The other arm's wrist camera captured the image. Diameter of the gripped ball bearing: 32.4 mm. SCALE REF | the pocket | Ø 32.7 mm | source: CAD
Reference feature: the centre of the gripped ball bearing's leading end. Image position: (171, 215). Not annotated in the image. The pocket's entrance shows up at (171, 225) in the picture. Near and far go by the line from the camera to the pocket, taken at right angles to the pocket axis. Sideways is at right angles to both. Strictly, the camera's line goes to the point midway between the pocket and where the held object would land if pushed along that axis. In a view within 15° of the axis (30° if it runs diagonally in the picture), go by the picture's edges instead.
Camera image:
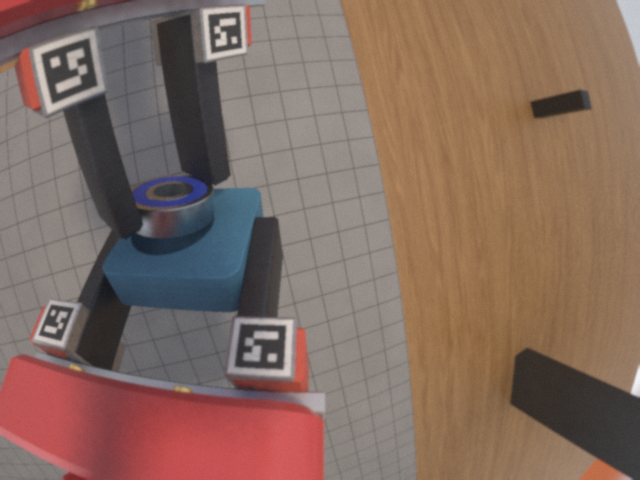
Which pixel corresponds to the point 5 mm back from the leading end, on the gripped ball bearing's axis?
(170, 202)
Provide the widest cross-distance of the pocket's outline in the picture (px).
87
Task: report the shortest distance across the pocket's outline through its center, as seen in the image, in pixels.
47
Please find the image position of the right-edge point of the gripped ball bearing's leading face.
(213, 208)
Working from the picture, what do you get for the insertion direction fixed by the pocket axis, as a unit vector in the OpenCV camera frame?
[0.00, 0.78, 0.63]
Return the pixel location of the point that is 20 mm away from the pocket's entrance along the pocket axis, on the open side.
(157, 177)
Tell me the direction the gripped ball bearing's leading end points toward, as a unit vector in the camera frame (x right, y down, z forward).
[-0.12, 0.85, 0.51]
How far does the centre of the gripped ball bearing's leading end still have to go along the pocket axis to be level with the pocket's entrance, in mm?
3 mm
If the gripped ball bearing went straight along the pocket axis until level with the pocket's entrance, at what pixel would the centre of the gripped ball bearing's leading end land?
(173, 222)
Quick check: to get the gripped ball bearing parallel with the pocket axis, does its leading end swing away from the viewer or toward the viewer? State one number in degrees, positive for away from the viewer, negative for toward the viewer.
3
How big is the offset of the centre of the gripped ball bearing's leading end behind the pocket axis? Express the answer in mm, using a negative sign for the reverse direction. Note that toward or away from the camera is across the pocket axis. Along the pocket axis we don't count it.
2
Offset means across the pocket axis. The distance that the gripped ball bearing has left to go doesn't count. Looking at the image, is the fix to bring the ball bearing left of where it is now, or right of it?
The fix is to bring it left.
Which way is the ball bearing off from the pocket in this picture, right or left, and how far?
Right, 1 mm
